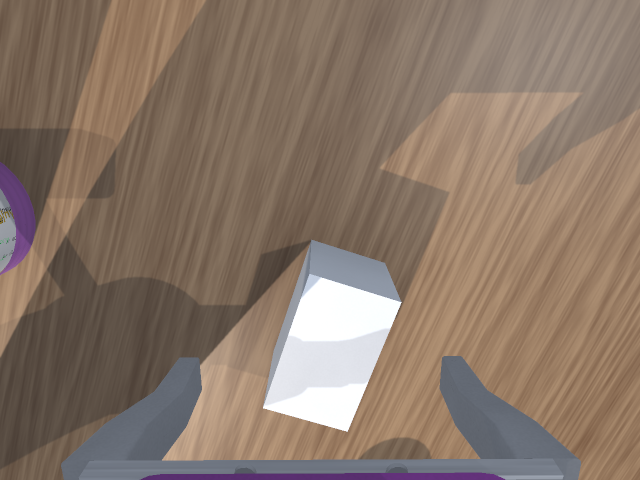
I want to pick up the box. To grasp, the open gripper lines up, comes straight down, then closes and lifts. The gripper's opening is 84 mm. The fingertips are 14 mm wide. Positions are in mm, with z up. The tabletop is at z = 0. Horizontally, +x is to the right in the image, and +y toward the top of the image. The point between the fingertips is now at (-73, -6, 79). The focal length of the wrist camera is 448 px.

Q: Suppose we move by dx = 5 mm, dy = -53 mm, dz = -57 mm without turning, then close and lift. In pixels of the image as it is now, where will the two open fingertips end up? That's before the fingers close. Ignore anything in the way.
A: (246, 402) and (412, 401)

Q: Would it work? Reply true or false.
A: false
